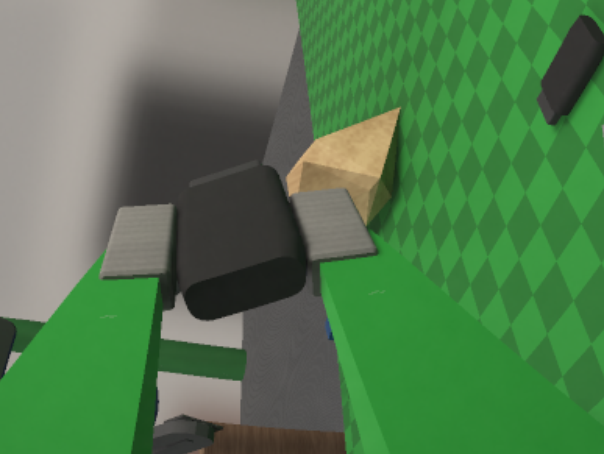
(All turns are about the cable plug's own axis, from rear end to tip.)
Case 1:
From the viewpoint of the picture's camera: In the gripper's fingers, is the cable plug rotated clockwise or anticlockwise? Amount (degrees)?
Anticlockwise, 13 degrees
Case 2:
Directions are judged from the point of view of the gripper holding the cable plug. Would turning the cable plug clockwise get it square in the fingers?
Yes
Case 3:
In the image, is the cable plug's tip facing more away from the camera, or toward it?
Away
